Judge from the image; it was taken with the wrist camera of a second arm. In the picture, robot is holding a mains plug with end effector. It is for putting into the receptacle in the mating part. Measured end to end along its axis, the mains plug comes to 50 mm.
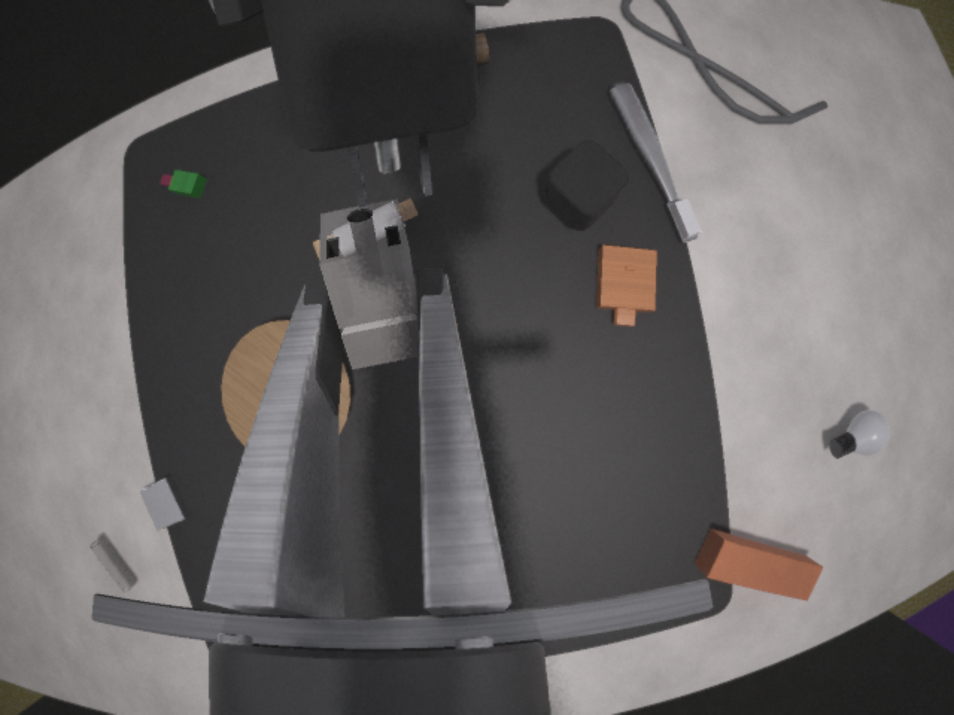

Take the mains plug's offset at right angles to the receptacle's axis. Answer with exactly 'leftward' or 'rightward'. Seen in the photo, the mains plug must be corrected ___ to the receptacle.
leftward
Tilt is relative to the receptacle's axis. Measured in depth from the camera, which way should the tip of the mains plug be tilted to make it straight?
Toward the camera
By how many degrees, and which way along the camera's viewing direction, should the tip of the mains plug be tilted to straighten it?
3° toward the camera
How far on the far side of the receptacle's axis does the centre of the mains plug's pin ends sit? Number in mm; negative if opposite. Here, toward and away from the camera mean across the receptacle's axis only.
0
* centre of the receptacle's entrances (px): x=361, y=228
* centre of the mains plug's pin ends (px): x=392, y=182
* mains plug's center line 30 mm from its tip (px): x=373, y=41
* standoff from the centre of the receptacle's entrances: 10 mm
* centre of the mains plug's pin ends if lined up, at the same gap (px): x=353, y=190
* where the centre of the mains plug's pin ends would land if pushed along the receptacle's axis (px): x=398, y=221
